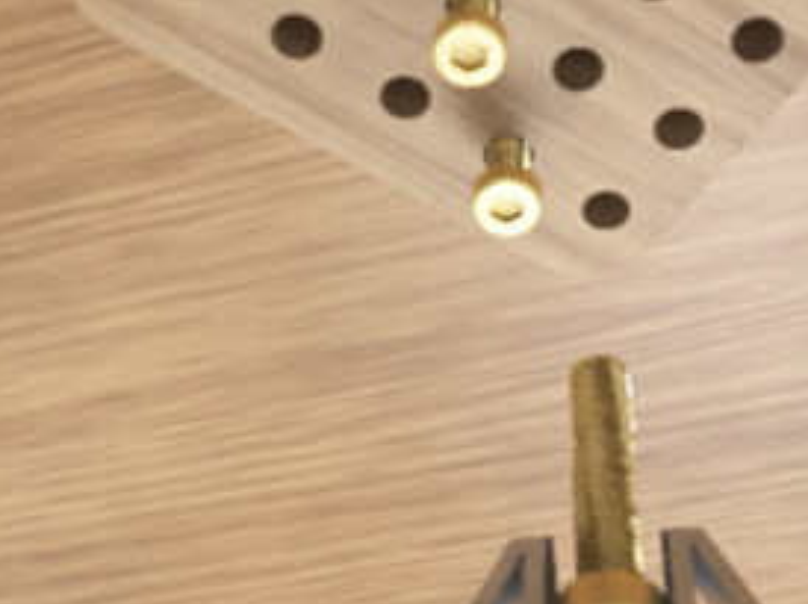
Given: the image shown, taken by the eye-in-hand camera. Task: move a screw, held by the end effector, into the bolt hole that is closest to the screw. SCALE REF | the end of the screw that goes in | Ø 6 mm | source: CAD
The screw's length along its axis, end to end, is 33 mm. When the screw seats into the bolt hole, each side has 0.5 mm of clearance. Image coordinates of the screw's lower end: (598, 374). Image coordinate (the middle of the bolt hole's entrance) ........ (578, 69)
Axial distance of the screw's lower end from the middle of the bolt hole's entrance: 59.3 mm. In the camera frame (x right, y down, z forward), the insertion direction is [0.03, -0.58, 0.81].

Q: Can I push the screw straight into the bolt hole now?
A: Yes. It's lined up and straight, so guide it straight in.
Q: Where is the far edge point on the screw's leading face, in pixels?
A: (599, 395)
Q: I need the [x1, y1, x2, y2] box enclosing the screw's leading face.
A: [569, 352, 627, 395]
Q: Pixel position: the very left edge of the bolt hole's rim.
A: (551, 71)
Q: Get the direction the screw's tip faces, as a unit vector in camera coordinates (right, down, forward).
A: [0.03, -0.58, 0.82]
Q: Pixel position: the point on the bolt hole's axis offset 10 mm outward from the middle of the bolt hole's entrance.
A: (580, 110)
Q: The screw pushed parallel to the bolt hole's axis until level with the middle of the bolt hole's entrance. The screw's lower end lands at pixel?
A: (582, 68)
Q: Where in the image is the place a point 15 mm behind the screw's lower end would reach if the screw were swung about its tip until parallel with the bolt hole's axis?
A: (604, 486)
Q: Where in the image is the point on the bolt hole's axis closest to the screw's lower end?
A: (593, 375)
